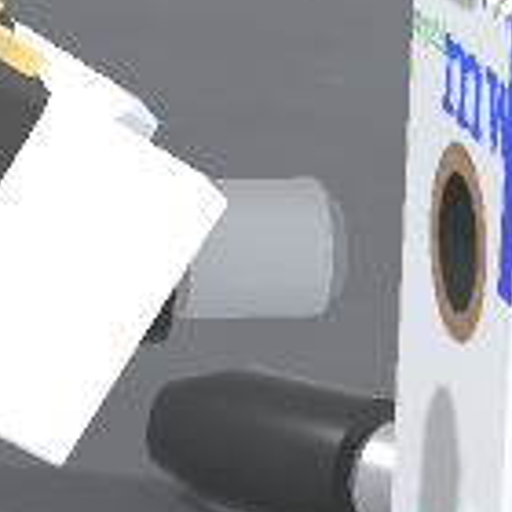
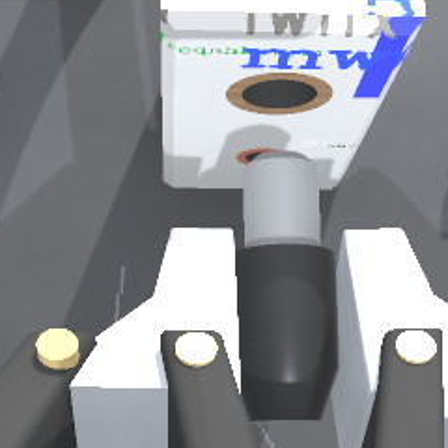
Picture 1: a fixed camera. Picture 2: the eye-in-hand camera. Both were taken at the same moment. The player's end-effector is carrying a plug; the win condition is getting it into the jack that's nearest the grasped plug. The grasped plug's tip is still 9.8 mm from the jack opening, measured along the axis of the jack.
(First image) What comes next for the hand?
It's lined up and straight, so guide it straight in.
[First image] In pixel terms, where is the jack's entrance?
[457, 242]
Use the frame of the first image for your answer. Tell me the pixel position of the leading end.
[335, 246]
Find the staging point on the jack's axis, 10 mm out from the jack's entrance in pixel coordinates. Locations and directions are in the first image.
[332, 245]
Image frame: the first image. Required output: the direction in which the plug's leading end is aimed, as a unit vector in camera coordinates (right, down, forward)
[0.94, -0.08, 0.33]
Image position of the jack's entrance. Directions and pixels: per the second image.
[279, 94]
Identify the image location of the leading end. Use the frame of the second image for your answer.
[280, 159]
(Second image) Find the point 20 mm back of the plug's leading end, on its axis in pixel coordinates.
[283, 300]
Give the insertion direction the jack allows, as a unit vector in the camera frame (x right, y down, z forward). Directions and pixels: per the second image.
[0.00, -0.90, 0.43]
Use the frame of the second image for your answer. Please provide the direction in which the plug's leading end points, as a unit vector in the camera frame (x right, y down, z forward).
[0.00, -0.90, 0.43]
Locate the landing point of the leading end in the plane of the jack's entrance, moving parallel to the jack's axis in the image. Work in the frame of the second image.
[279, 94]
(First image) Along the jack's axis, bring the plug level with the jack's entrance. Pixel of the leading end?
[457, 243]
